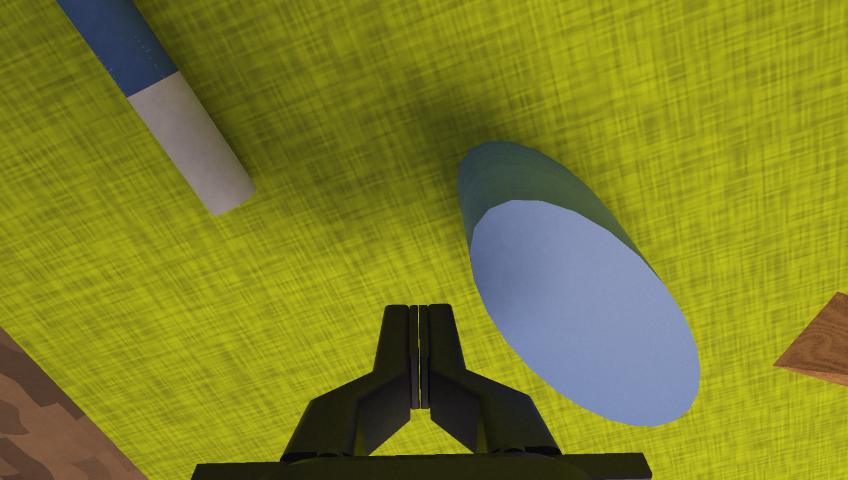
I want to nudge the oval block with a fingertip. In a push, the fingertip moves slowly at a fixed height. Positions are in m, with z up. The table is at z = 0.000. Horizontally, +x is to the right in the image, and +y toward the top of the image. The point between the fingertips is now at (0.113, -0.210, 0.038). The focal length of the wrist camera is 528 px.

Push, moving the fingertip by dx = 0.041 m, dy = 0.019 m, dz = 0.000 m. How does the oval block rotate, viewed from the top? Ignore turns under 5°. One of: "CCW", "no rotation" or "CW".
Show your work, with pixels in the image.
The push goes from (418, 330) to (563, 276).
In the image, it goes mostly right.
The center of mass is at (573, 284). Projected to the push's height, it's at (587, 314).
The push's line passes above the center of mass.
Pushing right, above the center of mass, turns it clockwise.
Answer: CW
